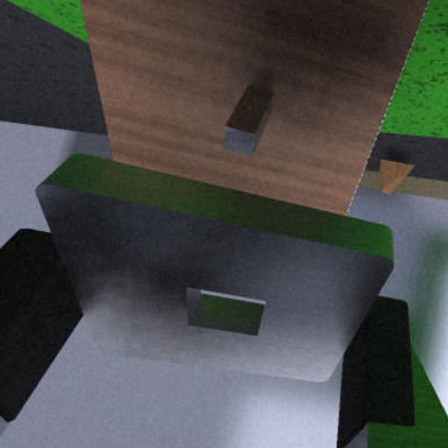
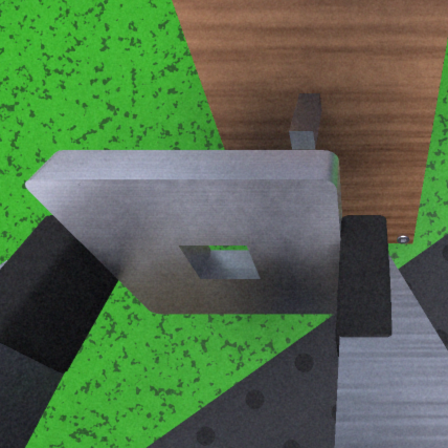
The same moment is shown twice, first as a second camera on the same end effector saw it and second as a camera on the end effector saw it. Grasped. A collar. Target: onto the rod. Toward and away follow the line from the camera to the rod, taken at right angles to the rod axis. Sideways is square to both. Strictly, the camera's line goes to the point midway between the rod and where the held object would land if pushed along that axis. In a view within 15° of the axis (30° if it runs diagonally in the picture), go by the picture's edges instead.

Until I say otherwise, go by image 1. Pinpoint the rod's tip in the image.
(239, 141)
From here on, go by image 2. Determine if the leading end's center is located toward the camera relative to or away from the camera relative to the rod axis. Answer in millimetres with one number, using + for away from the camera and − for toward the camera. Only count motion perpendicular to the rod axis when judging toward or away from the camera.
-0.1
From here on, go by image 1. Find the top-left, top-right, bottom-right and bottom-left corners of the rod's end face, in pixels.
(224, 126), (255, 134), (252, 156), (223, 149)
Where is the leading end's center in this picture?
(236, 281)
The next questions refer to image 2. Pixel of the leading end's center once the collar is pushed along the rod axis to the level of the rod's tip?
(268, 130)
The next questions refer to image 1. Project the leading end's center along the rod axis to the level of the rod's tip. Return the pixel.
(275, 163)
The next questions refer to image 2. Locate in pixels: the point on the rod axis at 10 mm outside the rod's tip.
(297, 163)
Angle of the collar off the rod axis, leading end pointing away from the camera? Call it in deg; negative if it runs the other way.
-1
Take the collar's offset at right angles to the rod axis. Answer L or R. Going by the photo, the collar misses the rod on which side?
L
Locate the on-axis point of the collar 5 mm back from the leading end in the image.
(224, 255)
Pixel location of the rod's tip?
(302, 140)
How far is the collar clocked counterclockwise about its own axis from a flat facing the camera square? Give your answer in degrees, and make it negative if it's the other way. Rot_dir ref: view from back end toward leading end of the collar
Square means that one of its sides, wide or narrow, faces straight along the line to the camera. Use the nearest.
25
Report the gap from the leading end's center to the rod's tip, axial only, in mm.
35.6 mm
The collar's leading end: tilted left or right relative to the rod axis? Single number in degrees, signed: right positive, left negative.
-1
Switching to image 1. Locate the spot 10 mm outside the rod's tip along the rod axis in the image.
(226, 167)
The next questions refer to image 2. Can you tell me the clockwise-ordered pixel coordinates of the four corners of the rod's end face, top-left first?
(288, 130), (313, 130), (315, 149), (292, 149)
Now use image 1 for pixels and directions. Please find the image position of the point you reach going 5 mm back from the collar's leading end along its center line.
(228, 305)
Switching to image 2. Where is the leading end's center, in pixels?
(231, 233)
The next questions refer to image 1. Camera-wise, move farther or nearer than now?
Nearer
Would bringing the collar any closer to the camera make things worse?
No
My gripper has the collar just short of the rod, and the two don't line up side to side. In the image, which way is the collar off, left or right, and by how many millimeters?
Right, 9.8 mm
